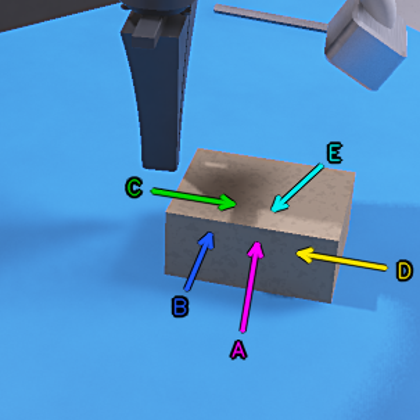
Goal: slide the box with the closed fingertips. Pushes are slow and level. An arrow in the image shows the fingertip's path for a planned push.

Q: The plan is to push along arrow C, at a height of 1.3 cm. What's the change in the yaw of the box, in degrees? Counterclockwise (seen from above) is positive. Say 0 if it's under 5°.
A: -12
